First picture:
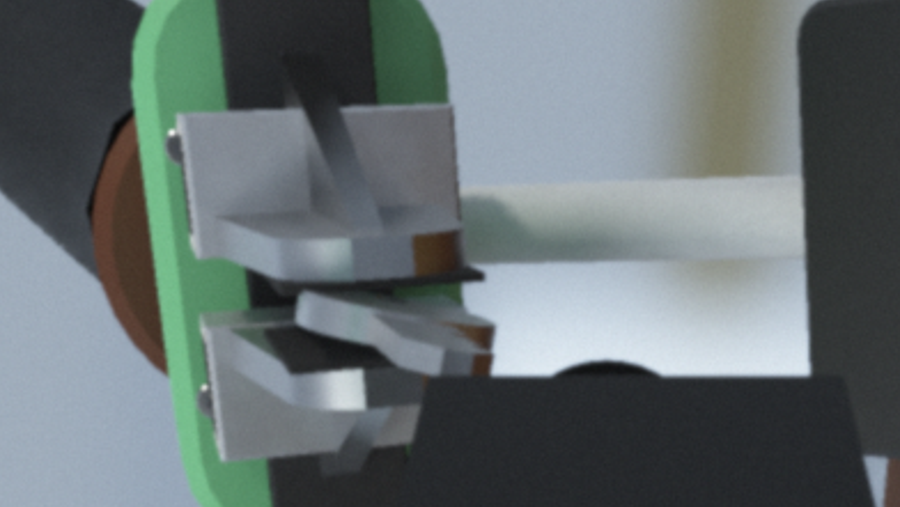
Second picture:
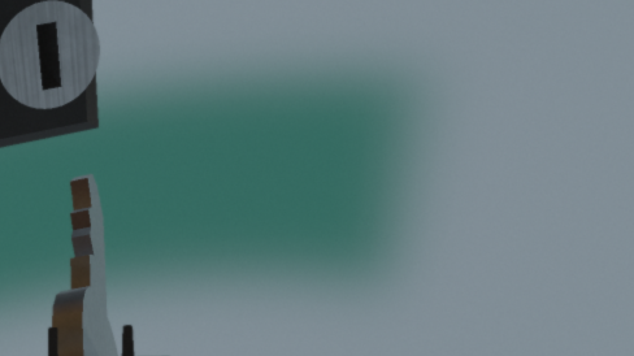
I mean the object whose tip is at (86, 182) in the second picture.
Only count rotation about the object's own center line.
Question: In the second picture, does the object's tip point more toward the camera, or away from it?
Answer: Away
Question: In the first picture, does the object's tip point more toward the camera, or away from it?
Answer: Toward
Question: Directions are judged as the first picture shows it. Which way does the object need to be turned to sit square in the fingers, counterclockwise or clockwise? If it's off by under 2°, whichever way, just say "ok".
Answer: Counterclockwise
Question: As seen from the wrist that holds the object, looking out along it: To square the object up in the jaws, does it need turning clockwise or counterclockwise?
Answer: Clockwise
